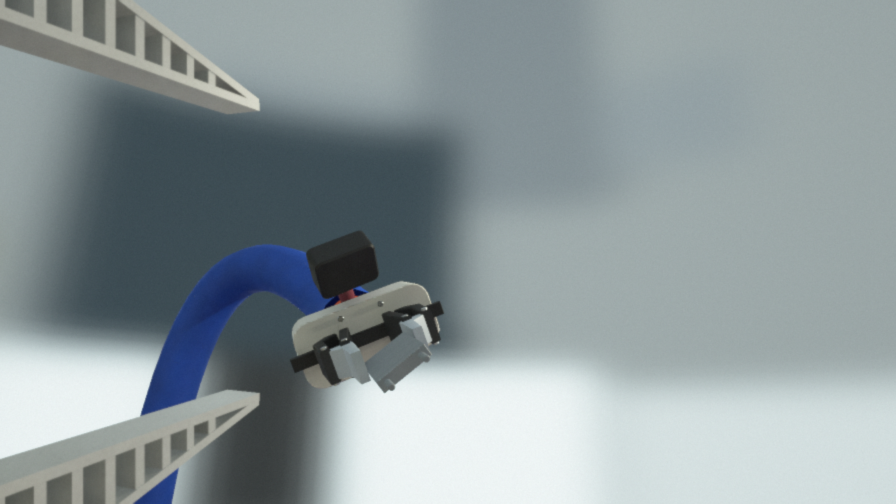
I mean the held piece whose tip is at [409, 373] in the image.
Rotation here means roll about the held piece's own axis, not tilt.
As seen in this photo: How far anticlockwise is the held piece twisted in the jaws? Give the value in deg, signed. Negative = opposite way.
17
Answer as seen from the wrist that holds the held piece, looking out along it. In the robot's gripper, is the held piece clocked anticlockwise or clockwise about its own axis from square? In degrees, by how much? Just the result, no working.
17° clockwise
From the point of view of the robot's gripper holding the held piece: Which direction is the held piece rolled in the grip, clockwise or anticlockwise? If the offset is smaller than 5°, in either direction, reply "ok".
Clockwise
